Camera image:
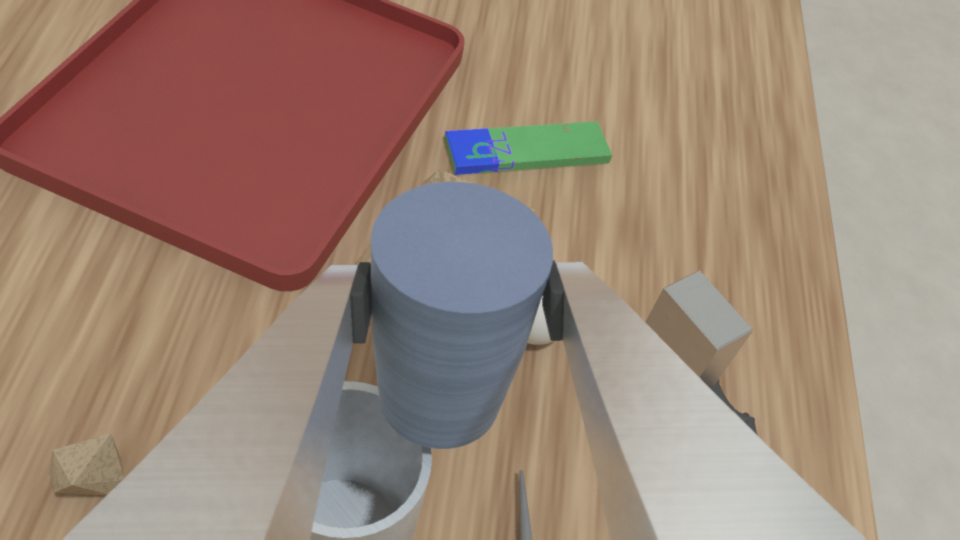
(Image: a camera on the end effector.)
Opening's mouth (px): [347, 455]
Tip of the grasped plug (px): [439, 397]
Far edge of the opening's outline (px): [360, 390]
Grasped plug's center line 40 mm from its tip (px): [459, 263]
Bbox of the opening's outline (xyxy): [270, 389, 422, 528]
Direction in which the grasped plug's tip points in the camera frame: [-0.12, 0.68, 0.72]
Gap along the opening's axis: 3.4 mm
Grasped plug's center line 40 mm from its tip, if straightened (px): [467, 283]
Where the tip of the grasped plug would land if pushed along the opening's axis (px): [437, 405]
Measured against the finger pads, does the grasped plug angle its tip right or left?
Left
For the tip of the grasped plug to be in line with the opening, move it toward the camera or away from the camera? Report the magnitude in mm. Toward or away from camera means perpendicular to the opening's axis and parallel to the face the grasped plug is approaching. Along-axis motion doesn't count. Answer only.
Toward, 14.3 mm
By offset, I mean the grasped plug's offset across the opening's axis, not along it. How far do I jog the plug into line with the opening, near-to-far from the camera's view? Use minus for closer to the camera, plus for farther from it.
-14.3 mm
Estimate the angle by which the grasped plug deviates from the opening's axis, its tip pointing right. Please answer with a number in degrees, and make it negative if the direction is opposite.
3
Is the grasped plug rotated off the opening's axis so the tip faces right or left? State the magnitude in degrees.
Right, 3°
